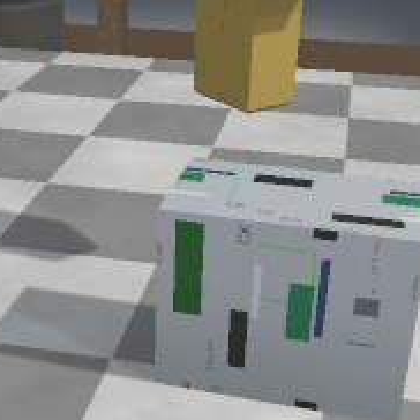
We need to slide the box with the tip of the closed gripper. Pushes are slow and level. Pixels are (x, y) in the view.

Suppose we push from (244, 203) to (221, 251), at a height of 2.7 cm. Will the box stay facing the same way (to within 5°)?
No.
